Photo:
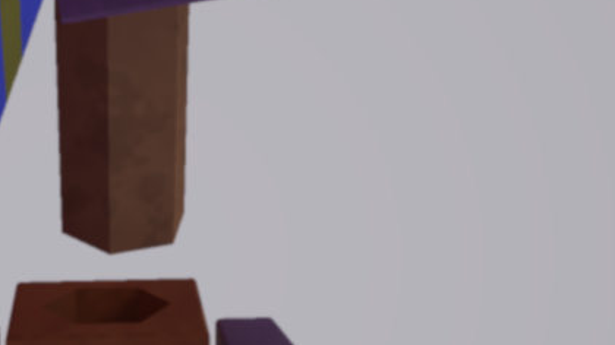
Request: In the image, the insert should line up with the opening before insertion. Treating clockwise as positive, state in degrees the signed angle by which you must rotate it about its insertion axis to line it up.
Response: +17°

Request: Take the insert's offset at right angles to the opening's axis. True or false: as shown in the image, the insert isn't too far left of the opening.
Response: True

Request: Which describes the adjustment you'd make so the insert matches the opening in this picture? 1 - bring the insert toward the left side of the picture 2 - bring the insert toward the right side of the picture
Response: 1

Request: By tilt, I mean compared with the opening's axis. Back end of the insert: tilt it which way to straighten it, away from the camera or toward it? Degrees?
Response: Away from the camera, 15°

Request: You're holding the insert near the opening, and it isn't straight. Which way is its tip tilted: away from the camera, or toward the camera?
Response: away
